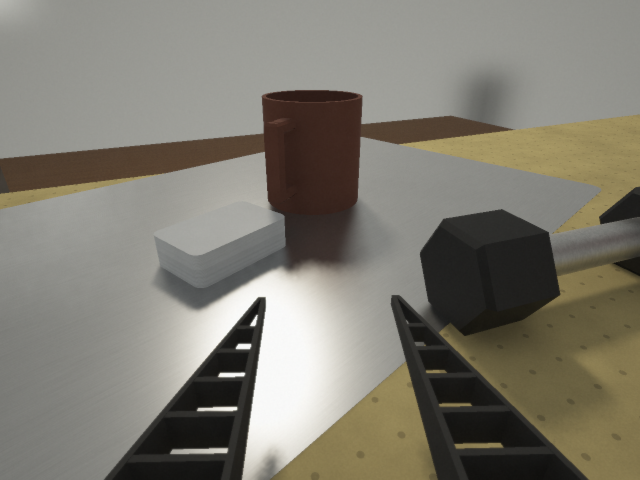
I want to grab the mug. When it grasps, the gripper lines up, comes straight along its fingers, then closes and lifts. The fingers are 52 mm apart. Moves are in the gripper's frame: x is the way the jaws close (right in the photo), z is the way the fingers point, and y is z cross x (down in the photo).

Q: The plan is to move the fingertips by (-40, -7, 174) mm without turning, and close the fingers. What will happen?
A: It's held firmly, and lifts cleanly.

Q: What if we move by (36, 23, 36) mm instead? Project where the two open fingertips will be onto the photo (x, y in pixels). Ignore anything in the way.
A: (344, 295) and (443, 294)

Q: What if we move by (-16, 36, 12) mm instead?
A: (239, 347) and (346, 345)

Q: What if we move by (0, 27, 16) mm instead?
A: (273, 327) and (380, 325)

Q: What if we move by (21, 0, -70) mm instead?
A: (322, 460) and (521, 456)

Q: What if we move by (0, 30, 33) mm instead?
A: (275, 310) and (374, 309)

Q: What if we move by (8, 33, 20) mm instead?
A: (290, 331) and (394, 330)

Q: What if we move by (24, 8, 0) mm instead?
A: (324, 316) and (445, 315)

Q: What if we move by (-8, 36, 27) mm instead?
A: (259, 327) and (359, 325)
